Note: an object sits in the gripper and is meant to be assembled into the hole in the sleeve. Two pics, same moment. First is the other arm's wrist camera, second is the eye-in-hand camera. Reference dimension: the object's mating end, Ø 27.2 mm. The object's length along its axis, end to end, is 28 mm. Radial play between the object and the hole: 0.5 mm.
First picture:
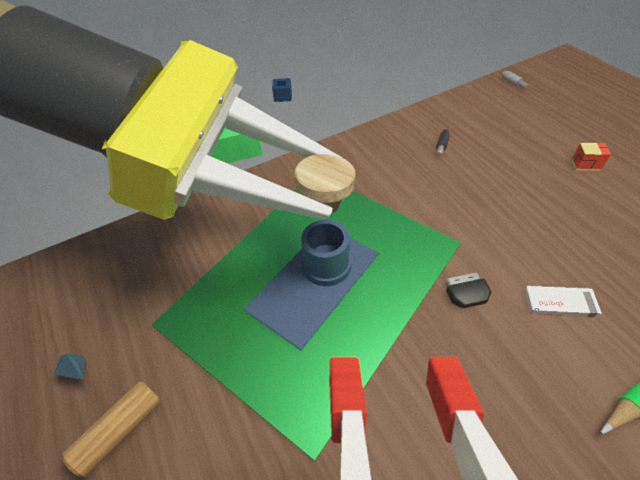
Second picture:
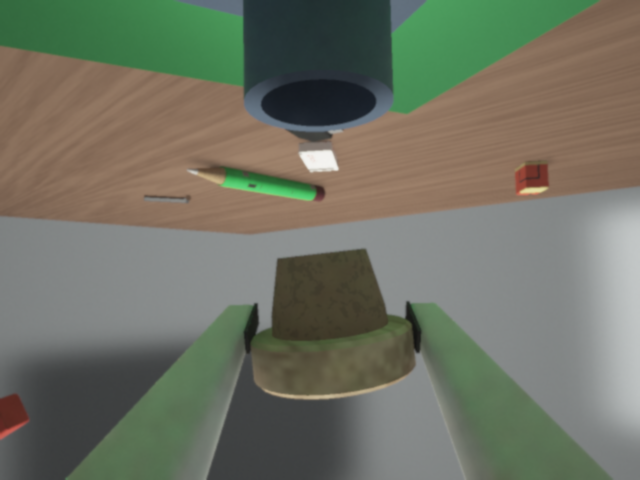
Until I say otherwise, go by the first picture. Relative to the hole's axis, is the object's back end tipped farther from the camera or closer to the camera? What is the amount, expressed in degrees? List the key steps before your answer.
If it were straight, the object would be seen about 43° from end-on
It's seen about 48° from end-on
Its back end leans 48 - 43 = 5° farther from the camera, so its leading end points closer to the camera
Final answer: 5° farther
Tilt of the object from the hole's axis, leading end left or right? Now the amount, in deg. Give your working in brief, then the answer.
Leading end at [323, 204]
20 mm back along its center line: [324, 181]
If it were straight, that would be at [322, 182]
The difference has a component of 2.3 px right
At about 1.56 px/mm, that's 2.3 / 1.56 = 1.5 mm
Its back end leans asin(1.5 / 20) = 4° that way, so its leading end points left
Final answer: 4° left
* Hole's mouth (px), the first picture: [325, 237]
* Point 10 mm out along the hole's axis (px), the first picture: [324, 229]
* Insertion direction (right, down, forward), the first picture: [0.04, 0.62, 0.78]
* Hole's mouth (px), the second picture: [318, 106]
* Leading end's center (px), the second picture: [321, 253]
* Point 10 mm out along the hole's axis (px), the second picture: [319, 146]
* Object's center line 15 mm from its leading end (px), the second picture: [328, 315]
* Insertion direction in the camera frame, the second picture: [-0.02, -1.00, 0.06]
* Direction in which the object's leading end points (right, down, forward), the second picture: [-0.11, -0.99, 0.01]
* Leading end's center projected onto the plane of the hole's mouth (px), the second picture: [318, 106]
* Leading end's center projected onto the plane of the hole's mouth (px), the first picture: [325, 237]
